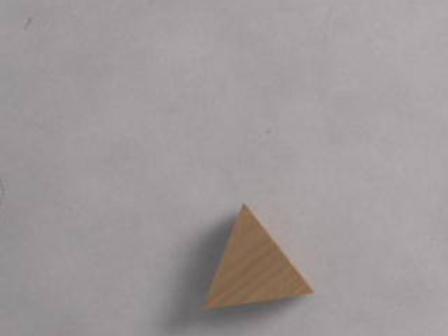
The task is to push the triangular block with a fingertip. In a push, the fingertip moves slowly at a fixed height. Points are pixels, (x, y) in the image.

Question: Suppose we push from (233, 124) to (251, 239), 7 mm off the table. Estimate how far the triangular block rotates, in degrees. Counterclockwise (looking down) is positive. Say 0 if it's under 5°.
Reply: 0
